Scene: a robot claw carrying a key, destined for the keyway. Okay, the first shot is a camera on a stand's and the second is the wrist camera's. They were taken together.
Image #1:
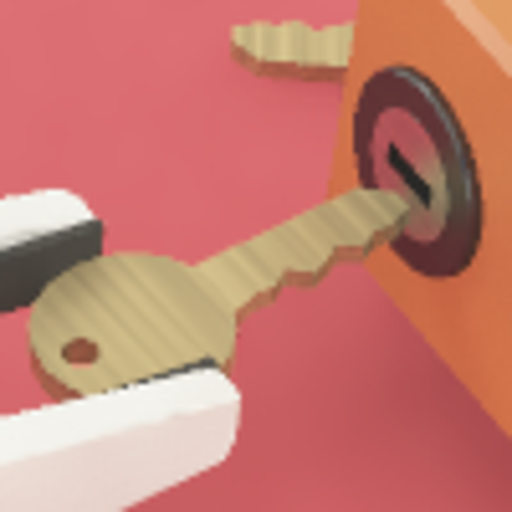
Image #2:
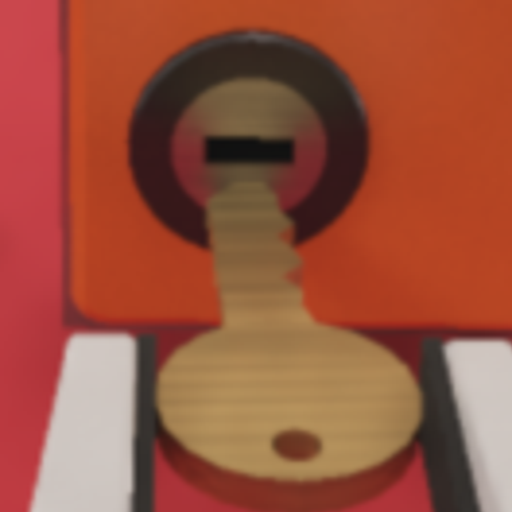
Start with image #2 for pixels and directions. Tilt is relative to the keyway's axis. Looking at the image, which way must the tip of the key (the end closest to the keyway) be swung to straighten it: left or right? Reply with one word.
right

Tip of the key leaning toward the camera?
Yes

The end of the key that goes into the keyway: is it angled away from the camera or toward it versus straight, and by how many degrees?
Toward the camera, 6°

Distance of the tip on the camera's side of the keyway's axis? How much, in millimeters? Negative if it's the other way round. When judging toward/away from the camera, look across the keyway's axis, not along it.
-4.2

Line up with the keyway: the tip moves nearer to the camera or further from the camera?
Nearer
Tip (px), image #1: (402, 208)
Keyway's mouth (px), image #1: (409, 175)
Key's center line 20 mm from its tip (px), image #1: (242, 286)
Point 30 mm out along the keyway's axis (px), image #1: (159, 259)
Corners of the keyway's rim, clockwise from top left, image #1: (390, 139), (433, 189), (429, 210), (386, 160)
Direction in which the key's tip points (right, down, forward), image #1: [0.85, -0.45, 0.28]
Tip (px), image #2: (249, 193)
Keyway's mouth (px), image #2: (248, 150)
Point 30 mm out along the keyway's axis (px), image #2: (260, 306)
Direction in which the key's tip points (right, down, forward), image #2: [-0.04, -0.59, 0.81]
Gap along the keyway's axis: 0.4 mm
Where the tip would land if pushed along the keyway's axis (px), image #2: (249, 191)
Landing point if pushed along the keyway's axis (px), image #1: (405, 207)

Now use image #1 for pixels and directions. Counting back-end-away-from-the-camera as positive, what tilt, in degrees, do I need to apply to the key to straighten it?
-2 degrees

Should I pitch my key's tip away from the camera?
Yes.
